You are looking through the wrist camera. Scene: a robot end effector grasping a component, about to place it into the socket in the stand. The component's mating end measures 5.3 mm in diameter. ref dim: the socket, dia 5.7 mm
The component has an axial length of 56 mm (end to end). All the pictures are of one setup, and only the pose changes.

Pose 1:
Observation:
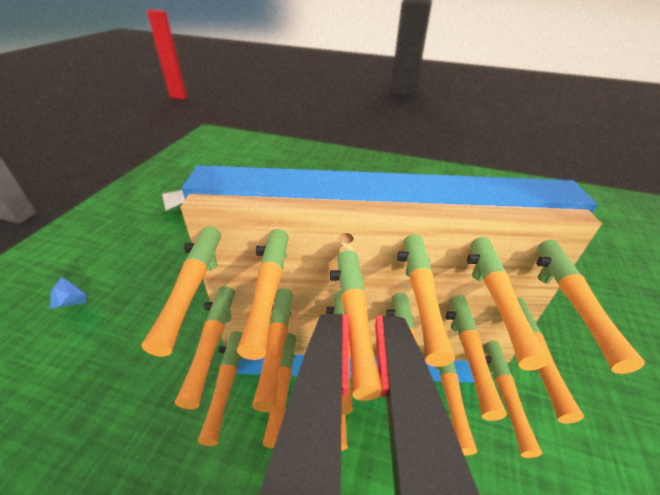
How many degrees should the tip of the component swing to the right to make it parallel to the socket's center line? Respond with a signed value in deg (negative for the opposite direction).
6

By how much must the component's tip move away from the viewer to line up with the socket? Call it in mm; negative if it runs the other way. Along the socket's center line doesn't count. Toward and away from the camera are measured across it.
0.0

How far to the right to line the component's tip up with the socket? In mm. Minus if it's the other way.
-0.1
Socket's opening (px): (346, 239)

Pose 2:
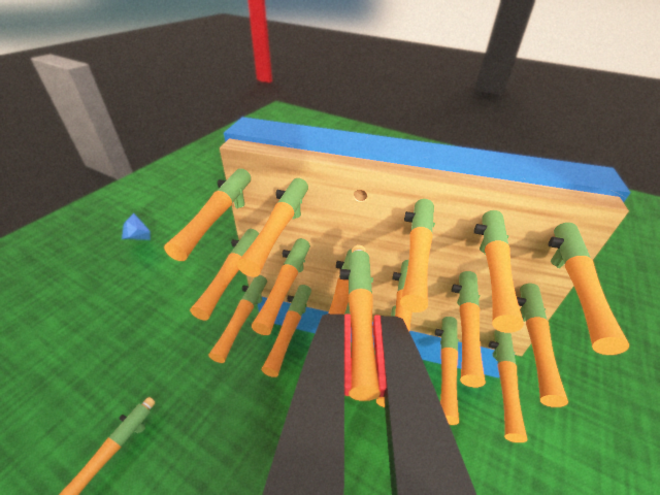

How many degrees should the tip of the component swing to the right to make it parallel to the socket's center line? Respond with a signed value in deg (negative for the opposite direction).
13

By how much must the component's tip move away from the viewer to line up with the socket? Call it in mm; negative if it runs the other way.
-7.1

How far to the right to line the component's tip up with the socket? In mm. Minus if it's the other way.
-6.1
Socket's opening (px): (360, 195)

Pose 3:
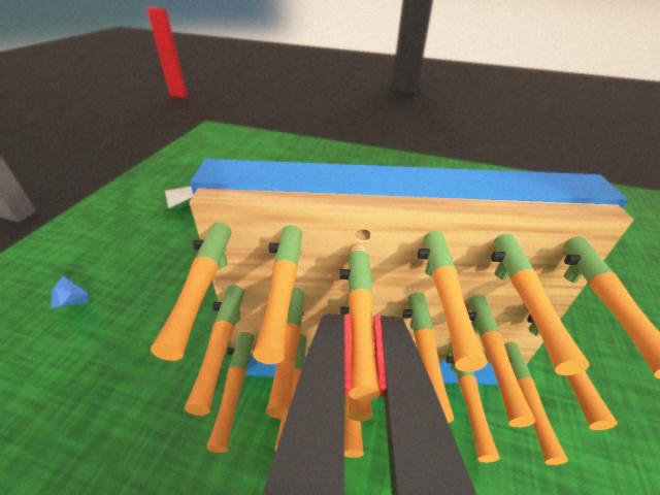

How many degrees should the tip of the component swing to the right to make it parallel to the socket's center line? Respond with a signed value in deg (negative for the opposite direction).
0

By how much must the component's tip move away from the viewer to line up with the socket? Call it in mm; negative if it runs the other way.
-5.2

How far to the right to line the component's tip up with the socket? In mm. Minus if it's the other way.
1.8
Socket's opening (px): (362, 235)

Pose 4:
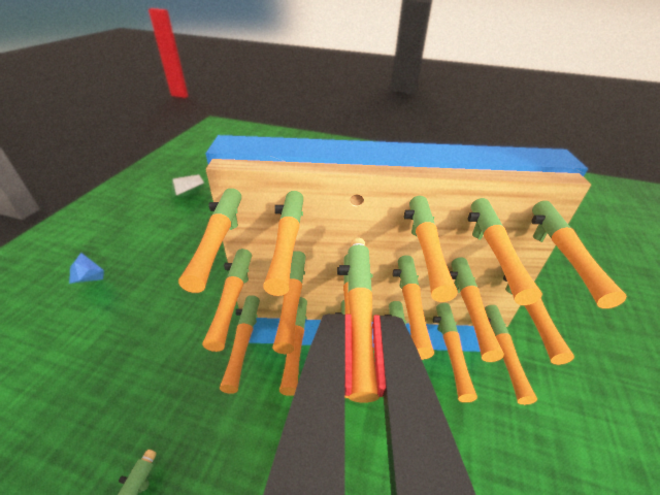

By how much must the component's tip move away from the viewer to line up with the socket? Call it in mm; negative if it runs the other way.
-1.3

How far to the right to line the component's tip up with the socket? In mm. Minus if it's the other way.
0.1
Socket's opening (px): (356, 200)

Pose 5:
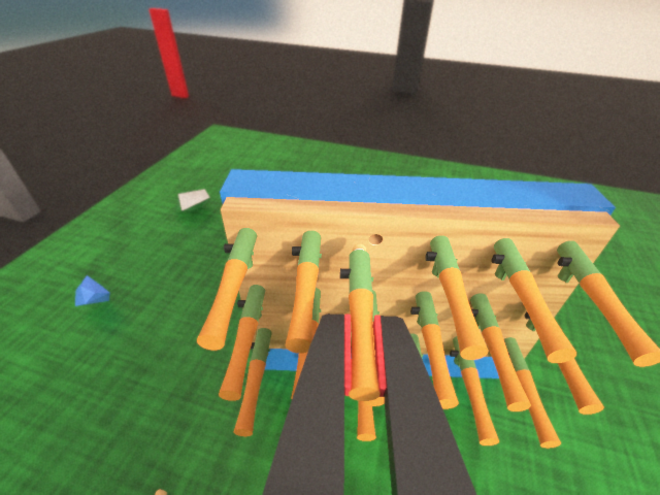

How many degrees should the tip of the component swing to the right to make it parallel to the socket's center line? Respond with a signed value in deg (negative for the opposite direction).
0

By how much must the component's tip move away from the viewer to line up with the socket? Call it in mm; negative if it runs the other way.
6.1

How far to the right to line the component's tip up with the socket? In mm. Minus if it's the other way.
6.8
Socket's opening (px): (375, 240)

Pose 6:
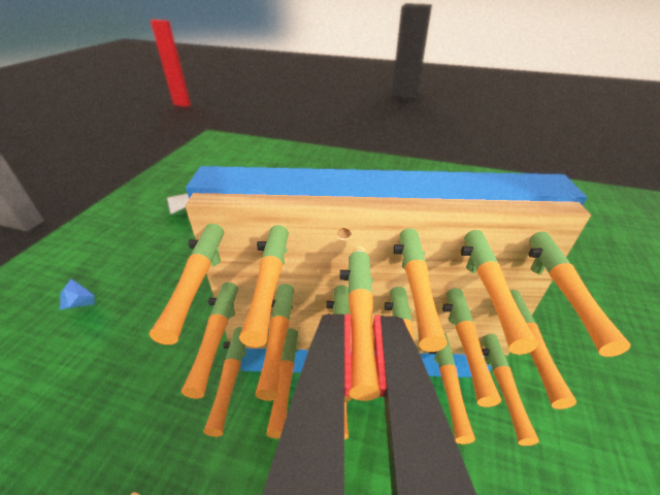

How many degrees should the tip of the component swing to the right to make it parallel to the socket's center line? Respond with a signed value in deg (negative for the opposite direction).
0

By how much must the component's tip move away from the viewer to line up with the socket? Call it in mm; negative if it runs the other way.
0.9

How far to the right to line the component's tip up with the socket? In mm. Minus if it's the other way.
-5.7
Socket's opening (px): (343, 234)
